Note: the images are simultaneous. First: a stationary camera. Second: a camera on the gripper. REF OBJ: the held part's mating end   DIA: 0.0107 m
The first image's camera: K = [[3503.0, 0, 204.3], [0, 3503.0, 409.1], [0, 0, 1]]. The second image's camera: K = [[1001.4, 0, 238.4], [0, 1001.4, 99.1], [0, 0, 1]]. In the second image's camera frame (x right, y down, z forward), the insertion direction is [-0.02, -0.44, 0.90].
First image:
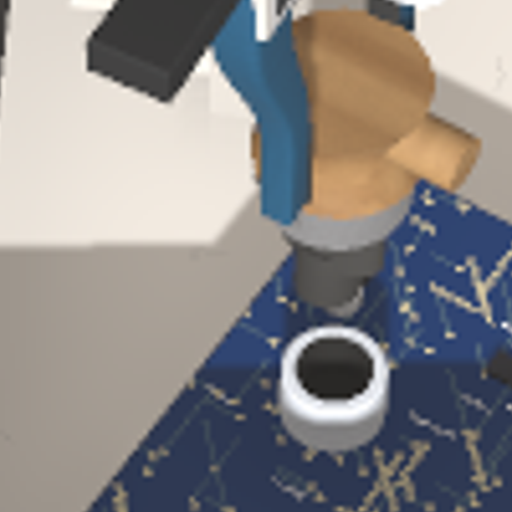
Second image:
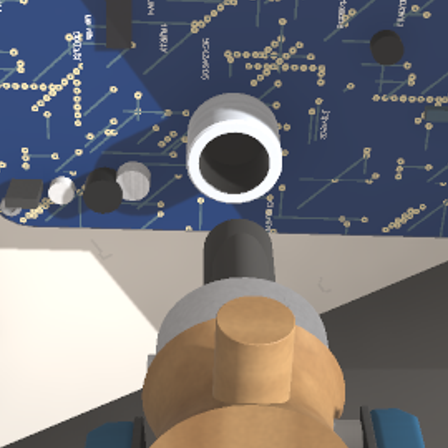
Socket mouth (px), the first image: [334, 368]
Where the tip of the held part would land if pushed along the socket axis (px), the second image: [235, 172]
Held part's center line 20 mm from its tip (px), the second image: [241, 326]
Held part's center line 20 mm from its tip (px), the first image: [334, 204]
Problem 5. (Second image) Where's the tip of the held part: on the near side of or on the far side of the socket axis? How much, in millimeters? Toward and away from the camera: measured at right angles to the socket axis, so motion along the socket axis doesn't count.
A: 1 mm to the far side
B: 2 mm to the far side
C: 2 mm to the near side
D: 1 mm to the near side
B
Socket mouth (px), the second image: [234, 163]
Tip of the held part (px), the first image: [328, 281]
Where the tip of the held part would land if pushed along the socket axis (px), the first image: [324, 364]
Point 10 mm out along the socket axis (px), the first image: [336, 333]
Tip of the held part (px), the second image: [237, 246]
